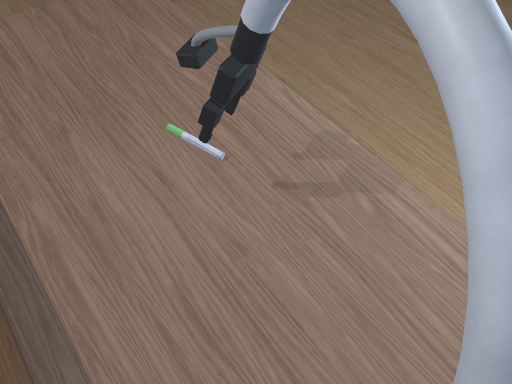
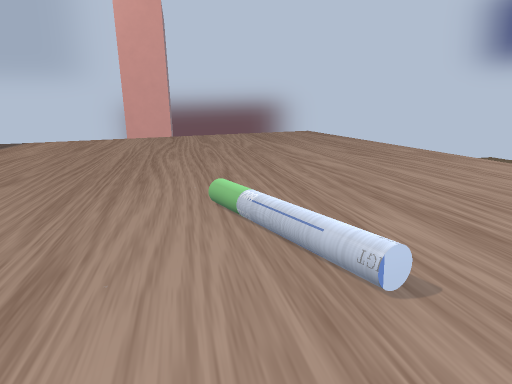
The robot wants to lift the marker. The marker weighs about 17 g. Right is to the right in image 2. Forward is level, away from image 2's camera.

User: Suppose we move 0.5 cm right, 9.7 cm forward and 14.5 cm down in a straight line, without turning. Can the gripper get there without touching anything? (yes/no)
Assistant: no
